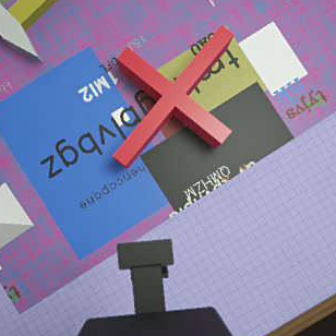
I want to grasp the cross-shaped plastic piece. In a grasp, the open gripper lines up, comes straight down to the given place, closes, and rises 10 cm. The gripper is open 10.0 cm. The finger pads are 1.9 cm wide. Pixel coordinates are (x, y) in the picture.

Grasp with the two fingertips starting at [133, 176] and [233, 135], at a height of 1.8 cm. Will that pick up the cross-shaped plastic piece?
No.
